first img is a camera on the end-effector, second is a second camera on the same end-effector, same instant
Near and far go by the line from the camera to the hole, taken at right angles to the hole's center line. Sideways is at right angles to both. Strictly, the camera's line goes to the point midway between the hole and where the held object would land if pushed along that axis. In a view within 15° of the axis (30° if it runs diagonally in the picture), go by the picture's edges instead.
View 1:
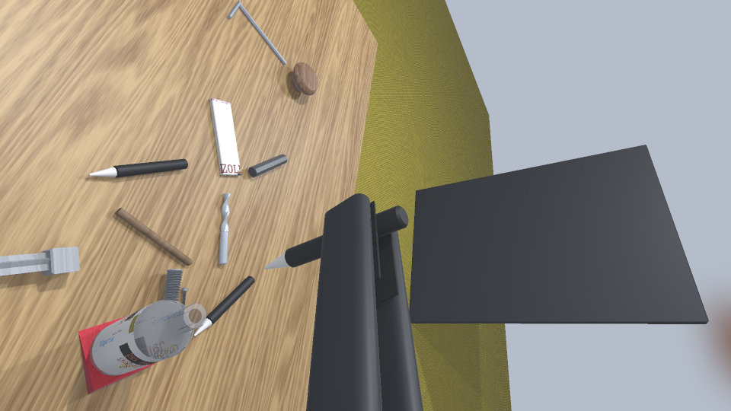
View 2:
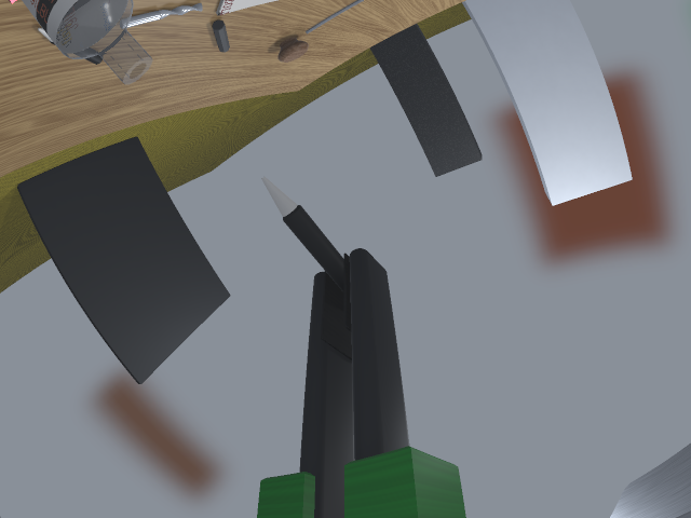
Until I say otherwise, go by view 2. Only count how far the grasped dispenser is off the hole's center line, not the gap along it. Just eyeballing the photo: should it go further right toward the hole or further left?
It should go further left.
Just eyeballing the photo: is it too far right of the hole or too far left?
It's too far right.
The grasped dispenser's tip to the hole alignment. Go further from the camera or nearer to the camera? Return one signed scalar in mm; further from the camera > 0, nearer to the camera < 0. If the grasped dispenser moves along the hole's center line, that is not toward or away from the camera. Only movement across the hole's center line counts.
-2.3
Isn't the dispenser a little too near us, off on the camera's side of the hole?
No
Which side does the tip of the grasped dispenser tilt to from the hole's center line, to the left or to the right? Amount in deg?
Right, 3°
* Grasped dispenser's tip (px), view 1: [265, 267]
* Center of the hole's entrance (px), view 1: [195, 315]
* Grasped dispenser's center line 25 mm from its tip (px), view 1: [304, 253]
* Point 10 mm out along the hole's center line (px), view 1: [205, 311]
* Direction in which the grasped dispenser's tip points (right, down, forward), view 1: [-0.81, 0.34, 0.47]
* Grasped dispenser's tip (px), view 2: [263, 177]
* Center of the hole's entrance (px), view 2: [137, 70]
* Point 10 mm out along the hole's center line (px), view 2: [153, 88]
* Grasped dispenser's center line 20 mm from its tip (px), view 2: [296, 218]
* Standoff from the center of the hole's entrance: 63.2 mm
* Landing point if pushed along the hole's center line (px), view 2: [154, 58]
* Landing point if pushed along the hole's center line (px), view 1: [191, 302]
